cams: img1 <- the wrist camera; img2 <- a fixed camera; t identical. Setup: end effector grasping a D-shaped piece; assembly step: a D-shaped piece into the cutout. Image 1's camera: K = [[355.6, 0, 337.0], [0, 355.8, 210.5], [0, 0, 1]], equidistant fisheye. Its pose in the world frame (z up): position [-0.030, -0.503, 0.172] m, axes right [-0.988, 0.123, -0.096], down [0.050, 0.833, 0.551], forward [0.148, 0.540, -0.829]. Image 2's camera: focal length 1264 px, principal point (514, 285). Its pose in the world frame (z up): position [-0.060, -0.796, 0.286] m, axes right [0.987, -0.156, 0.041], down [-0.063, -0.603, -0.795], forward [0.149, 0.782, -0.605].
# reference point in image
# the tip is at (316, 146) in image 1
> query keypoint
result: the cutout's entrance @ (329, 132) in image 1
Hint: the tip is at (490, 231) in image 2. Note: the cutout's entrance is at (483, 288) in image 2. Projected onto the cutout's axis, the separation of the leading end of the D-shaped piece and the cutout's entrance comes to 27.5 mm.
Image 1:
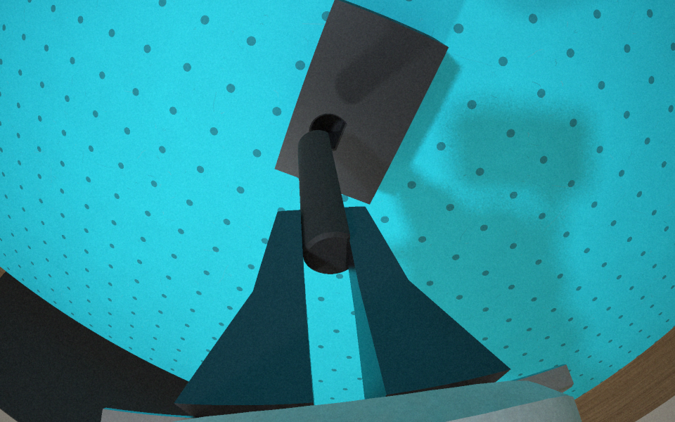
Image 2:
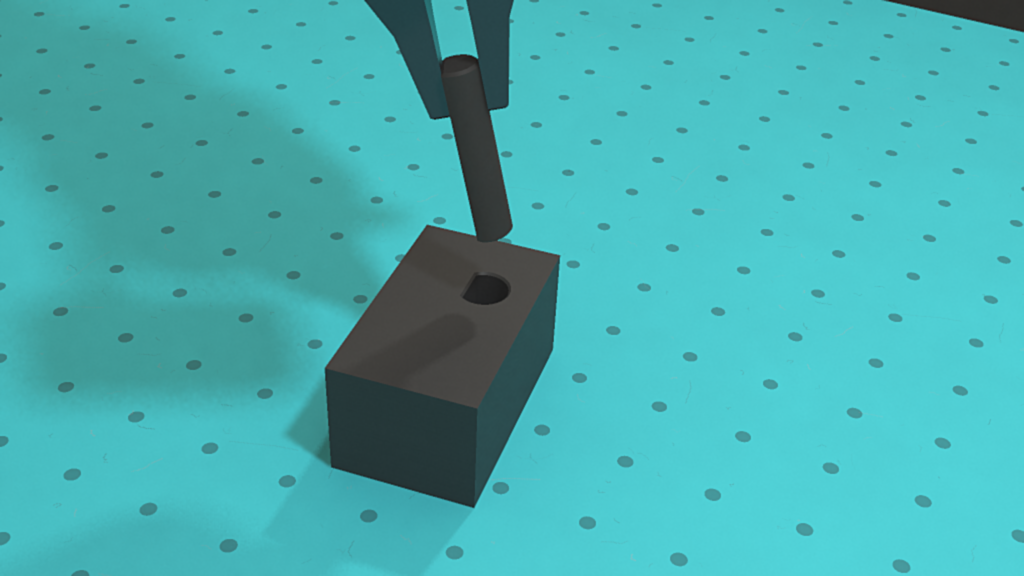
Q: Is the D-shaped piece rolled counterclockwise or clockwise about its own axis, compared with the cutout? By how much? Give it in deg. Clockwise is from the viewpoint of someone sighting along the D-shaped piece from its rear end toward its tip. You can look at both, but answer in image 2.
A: Counterclockwise, 20 deg

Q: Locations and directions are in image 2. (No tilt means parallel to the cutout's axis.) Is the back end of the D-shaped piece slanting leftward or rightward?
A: It slants leftward.

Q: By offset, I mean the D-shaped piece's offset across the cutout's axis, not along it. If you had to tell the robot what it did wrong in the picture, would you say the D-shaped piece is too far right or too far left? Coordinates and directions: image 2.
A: I'd say it's too far right.

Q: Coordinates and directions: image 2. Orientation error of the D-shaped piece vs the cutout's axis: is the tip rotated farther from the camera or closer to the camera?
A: Closer

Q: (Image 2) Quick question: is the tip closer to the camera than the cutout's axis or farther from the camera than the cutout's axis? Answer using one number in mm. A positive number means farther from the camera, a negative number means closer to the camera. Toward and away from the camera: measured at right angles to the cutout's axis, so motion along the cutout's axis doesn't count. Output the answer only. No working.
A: -4

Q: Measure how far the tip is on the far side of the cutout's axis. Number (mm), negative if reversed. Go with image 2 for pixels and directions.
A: -4
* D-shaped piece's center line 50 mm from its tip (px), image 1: (328, 227)
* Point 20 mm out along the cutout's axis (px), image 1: (323, 149)
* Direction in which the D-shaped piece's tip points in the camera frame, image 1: [-0.11, -0.61, 0.79]
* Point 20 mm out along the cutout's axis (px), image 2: (485, 241)
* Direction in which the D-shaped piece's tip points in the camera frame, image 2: [0.17, 0.82, 0.55]
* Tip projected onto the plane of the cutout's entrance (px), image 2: (488, 295)
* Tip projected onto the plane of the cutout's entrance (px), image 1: (325, 123)
